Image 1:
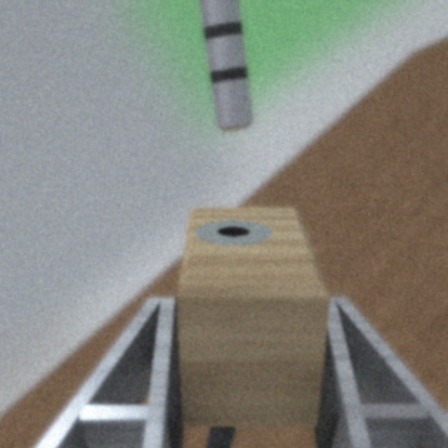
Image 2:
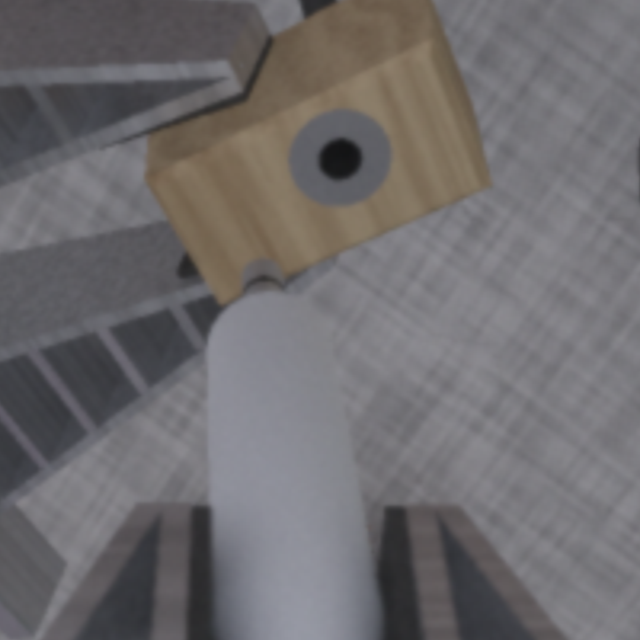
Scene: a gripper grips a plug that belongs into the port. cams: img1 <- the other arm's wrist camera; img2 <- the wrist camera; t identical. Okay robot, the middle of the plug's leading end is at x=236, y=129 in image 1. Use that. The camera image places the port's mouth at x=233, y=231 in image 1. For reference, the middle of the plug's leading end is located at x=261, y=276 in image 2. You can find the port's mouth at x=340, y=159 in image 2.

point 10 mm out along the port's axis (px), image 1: x=234, y=141
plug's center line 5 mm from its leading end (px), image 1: x=228, y=71
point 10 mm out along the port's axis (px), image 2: x=346, y=221
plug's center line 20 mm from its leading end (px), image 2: x=273, y=389
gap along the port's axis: 12.5 mm
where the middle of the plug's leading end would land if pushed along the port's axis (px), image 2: x=260, y=196
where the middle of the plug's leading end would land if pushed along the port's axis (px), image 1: x=234, y=255

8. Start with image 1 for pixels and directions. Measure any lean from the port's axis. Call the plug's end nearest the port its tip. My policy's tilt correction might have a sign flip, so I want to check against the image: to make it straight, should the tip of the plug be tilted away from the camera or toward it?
The tip should be tilted away from the camera.

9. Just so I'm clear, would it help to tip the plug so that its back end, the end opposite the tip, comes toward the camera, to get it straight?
Yes

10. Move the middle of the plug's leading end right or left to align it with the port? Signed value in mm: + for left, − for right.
0.2

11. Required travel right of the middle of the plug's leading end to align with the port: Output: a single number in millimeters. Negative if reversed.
-0.2

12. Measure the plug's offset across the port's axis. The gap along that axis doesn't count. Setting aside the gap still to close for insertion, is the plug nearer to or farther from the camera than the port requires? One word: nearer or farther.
nearer

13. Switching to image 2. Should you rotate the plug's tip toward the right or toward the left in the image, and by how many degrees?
Toward the right, 3°

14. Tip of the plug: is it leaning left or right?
Left.
